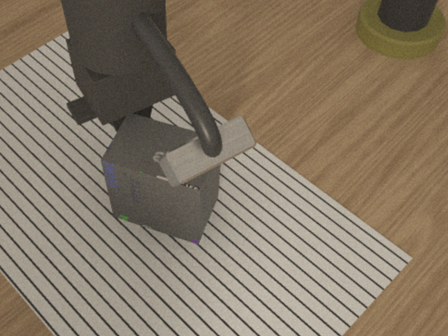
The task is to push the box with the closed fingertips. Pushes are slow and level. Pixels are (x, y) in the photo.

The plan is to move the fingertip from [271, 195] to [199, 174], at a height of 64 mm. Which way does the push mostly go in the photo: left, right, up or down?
left

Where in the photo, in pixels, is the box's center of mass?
[164, 180]

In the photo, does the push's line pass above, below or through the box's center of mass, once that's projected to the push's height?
Through it

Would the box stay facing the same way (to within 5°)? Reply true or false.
true
